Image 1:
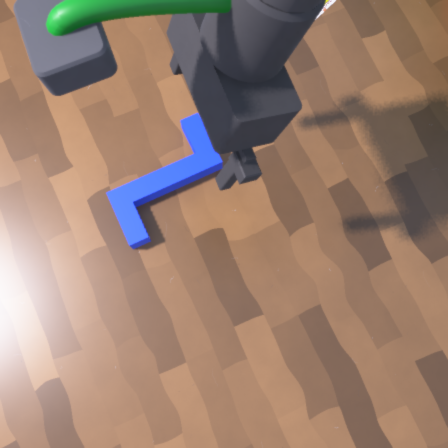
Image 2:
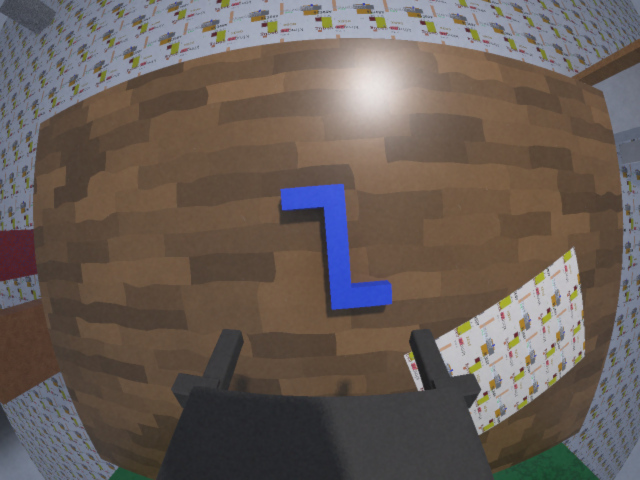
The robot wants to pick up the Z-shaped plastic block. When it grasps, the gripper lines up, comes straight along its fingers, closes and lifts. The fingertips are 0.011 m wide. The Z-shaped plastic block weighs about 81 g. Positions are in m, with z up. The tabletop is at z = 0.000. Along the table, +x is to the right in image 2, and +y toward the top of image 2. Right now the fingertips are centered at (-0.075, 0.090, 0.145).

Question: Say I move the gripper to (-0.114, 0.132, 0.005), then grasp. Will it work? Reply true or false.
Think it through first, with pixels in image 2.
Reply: Open fingertips: (244, 245) and (335, 245)
Their height above the table: 0.005 m
Way in: a finger hits the Z-shaped plastic block at (346, 257).
Answer: false

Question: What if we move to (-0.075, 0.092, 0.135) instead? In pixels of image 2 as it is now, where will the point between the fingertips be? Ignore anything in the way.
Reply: (326, 330)

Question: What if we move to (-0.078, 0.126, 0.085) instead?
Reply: (321, 261)

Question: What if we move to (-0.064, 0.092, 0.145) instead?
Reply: (345, 336)

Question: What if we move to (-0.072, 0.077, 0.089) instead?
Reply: (330, 326)
